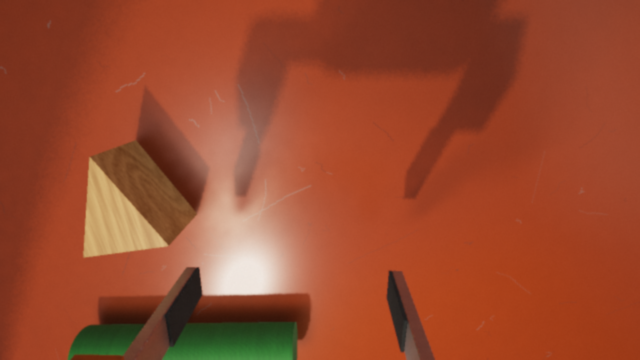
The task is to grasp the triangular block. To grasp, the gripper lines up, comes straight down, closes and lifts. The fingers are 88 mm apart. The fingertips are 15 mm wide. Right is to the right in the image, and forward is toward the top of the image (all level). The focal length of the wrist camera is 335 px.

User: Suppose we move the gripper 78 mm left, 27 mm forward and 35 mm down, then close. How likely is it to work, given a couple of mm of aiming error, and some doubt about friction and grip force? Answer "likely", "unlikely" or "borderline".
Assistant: likely

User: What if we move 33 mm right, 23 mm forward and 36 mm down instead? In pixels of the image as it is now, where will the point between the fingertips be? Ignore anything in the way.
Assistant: (359, 207)

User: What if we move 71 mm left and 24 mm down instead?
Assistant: (169, 253)

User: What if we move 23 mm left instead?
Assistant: (244, 281)

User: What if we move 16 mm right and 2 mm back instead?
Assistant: (326, 286)

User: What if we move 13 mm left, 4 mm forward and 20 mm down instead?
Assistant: (272, 252)

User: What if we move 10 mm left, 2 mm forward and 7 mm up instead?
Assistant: (269, 287)
